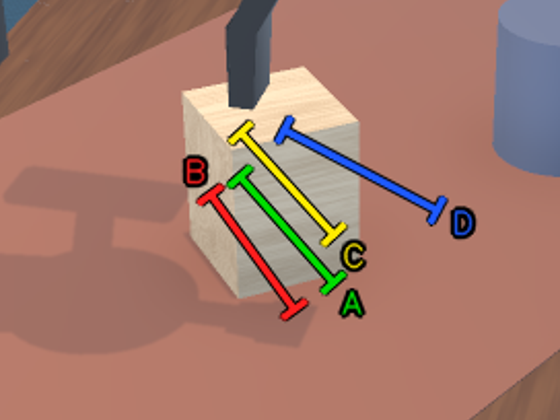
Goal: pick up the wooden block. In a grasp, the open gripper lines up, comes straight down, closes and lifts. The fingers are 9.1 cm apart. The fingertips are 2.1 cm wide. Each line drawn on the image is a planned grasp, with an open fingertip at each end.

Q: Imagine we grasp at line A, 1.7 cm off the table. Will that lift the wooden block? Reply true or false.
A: true
